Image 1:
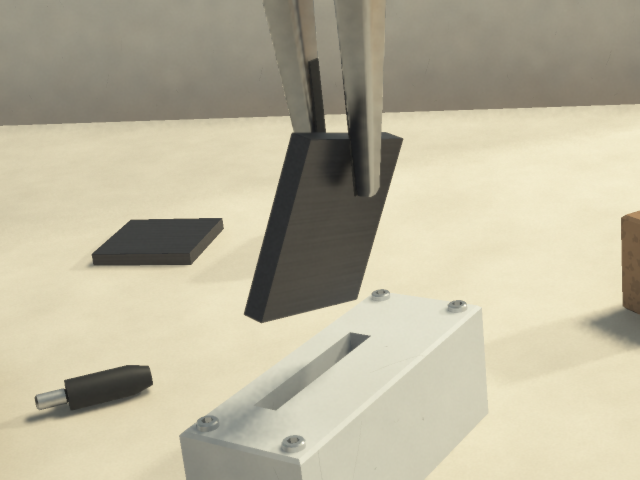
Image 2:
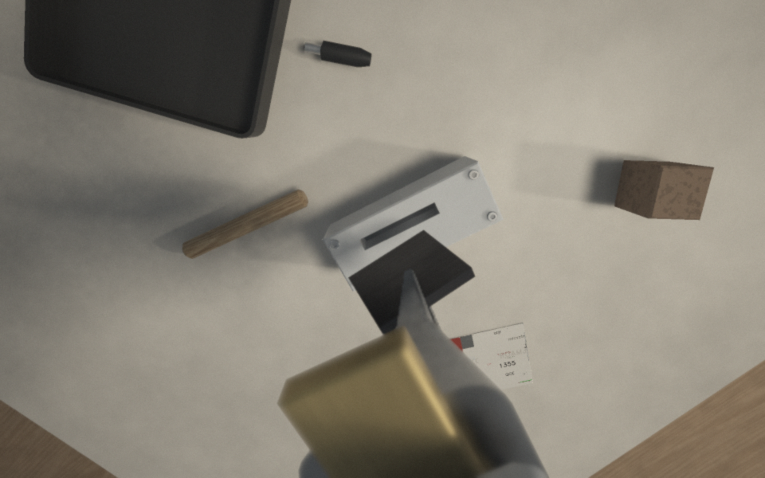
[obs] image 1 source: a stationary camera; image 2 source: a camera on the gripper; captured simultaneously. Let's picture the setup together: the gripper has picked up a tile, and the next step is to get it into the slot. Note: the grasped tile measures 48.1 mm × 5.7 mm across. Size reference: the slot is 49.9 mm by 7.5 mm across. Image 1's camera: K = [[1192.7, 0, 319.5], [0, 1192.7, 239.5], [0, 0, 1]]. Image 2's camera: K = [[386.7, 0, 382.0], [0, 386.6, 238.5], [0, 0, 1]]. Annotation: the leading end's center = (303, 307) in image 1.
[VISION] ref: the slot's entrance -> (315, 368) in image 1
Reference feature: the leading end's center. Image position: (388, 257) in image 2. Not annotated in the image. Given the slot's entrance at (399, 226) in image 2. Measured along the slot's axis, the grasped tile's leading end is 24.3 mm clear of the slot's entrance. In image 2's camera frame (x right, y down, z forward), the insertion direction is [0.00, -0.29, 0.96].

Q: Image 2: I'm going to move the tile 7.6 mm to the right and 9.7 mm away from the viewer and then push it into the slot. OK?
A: Not yet. That move goes the wrong way. Tilt the tile's rear end 20° to the left and 9° toward the viewer, pivoting on its leading end. Move the tile 7.6 mm to the right and 9.7 mm toward the viewer. Then slide it straight in.
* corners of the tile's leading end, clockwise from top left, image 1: (243, 315), (340, 292), (356, 300), (261, 323)
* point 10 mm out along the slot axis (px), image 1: (311, 336)
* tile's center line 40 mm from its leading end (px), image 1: (343, 164)
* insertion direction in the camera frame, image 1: [0.10, 0.94, 0.33]
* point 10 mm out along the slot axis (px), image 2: (399, 231)
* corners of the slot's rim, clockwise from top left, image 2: (358, 239), (434, 202), (440, 213), (364, 250)
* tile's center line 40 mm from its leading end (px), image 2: (420, 293)
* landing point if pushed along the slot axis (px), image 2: (387, 243)
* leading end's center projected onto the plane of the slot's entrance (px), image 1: (313, 388)

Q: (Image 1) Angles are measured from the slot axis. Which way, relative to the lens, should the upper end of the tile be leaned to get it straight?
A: Toward the lens

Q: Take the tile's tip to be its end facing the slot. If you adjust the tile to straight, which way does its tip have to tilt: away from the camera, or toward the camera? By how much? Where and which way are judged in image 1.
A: Away from the camera, 4 degrees
